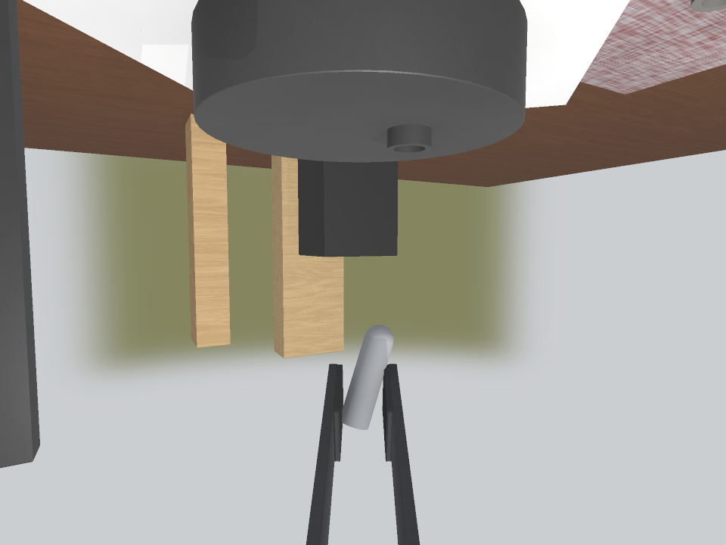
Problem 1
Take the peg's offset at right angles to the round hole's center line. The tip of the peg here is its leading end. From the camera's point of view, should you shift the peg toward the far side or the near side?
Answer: The near side
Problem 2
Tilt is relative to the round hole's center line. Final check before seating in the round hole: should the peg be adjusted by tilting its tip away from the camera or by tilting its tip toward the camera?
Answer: It should be adjusted by tilting its tip 11° toward the camera.
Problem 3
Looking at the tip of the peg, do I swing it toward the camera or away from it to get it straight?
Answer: Toward
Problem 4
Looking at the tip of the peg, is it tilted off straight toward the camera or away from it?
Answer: Away
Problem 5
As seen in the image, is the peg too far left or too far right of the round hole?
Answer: Too far left
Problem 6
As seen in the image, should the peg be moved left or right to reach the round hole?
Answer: Right
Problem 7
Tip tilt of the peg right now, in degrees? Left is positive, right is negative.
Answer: -16°
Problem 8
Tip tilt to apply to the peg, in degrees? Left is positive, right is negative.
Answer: +16°
